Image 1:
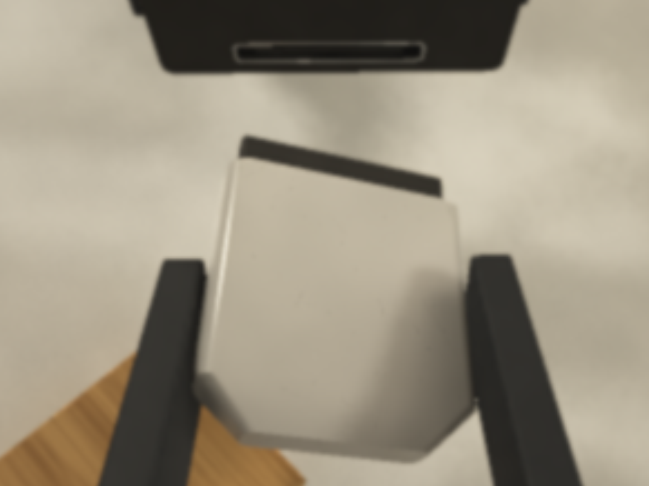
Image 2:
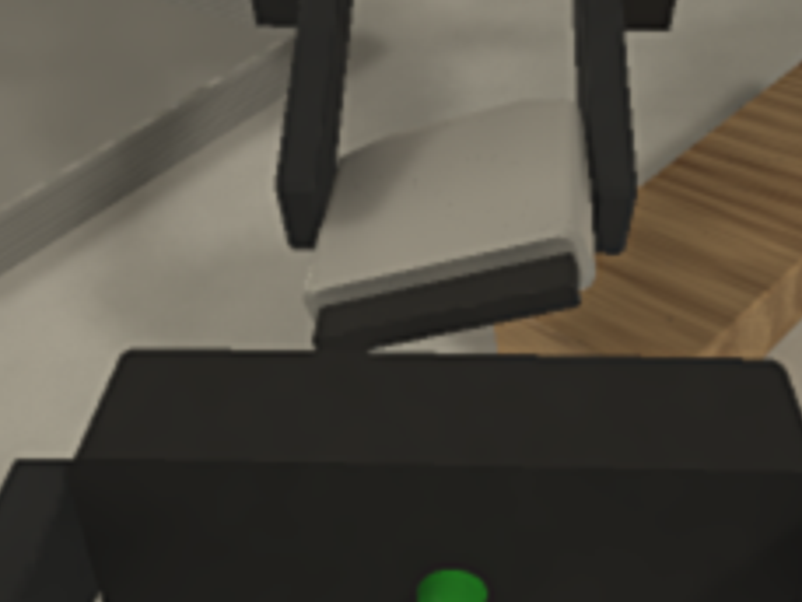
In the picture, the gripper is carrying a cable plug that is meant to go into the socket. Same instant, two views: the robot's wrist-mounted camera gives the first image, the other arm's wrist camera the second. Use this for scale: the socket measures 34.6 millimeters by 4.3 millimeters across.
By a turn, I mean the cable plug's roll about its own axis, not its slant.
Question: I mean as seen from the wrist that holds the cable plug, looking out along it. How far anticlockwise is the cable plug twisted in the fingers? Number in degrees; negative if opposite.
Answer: -18
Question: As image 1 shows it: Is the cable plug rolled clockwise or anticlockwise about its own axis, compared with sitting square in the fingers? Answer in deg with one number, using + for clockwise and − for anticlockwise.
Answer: 18
